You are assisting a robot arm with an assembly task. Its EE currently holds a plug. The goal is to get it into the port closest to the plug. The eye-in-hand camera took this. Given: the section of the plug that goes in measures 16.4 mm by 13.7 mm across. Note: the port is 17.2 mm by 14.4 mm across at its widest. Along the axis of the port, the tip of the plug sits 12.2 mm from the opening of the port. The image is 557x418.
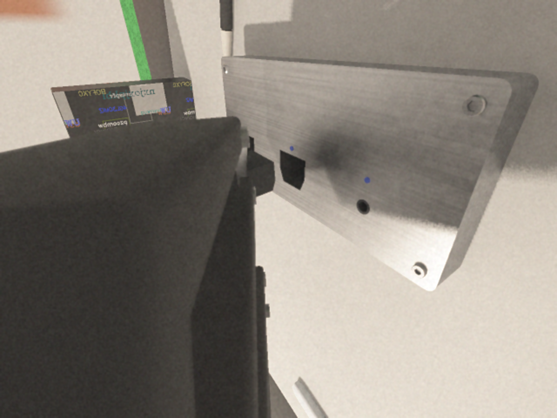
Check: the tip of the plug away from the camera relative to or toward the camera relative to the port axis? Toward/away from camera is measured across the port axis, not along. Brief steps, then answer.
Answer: Leading end at (264, 170), port at (291, 170)
Gap along the axis ≈ 12.2 mm
Pushed straight in, it lands at (287, 164)
Its miss has a component of 1.9 px away from the camera
Scale that way ≈ 1.33 px/mm
Offset = 1.9 / 1.33 = 1.4 mm
Answer: away

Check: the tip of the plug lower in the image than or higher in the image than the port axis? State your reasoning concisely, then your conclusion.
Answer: Leading end at (264, 170), port at (291, 170)
Gap along the axis ≈ 12.2 mm
Pushed straight in, it lands at (287, 164)
Its miss has a component of 7.6 px up in the image
Scale that way ≈ 2.33 px/mm
Offset = 7.6 / 2.33 = 3.3 mm
Answer: higher
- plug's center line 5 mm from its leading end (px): (254, 174)
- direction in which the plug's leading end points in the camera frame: [0.82, -0.35, 0.45]
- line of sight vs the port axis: 55 degrees
